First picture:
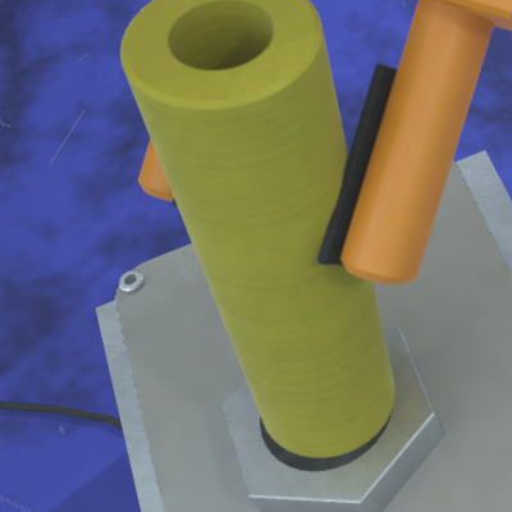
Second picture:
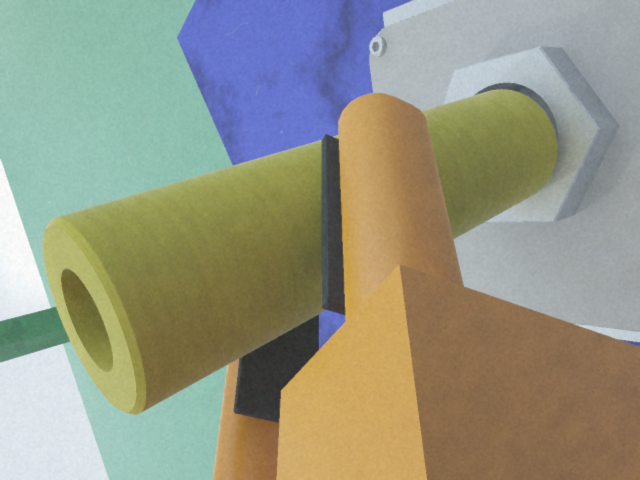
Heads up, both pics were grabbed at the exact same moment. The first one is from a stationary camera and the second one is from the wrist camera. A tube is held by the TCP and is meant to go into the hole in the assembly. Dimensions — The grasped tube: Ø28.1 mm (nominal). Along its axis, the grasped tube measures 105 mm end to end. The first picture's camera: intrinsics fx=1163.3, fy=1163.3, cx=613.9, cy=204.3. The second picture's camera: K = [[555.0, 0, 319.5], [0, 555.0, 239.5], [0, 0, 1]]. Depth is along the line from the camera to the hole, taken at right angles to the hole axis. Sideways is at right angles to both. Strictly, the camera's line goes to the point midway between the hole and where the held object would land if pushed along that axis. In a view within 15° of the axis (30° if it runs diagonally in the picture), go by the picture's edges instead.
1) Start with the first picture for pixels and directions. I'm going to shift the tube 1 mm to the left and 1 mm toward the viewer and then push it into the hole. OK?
No. Tilt the tube's back end 7 degrees to the left, pivoting on its tip. Then make that move, and guide it straight in.

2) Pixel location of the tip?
(328, 397)

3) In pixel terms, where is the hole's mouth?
(326, 407)

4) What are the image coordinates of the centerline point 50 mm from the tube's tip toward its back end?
(287, 259)

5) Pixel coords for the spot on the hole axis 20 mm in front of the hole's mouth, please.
(298, 363)

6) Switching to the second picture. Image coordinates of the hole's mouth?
(501, 142)

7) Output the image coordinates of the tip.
(501, 147)

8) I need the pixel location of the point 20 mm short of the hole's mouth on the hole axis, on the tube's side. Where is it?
(454, 149)

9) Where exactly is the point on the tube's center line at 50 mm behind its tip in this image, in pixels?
(365, 204)

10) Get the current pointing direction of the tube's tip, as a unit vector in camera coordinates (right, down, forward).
[0.72, -0.32, 0.61]

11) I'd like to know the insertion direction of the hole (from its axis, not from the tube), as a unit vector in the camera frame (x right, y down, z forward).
[0.74, -0.19, 0.64]

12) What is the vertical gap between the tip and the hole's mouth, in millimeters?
2 mm

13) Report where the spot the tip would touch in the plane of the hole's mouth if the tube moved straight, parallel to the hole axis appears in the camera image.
(505, 146)

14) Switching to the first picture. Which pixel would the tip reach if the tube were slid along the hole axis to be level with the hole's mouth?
(330, 401)

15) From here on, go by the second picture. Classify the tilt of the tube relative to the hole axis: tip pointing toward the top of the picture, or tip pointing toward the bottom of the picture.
Up

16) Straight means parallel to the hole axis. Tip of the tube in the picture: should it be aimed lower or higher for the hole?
lower
